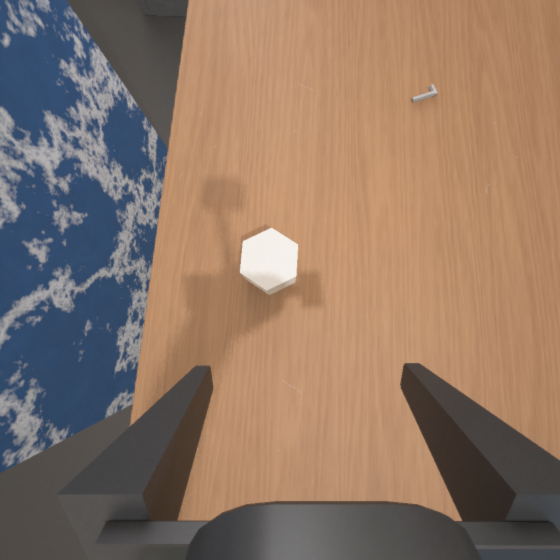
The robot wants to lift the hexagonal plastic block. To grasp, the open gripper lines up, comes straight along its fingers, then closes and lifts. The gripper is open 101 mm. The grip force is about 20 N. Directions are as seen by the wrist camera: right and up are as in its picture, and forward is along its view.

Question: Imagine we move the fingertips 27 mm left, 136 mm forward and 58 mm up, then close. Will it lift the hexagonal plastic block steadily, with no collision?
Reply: No
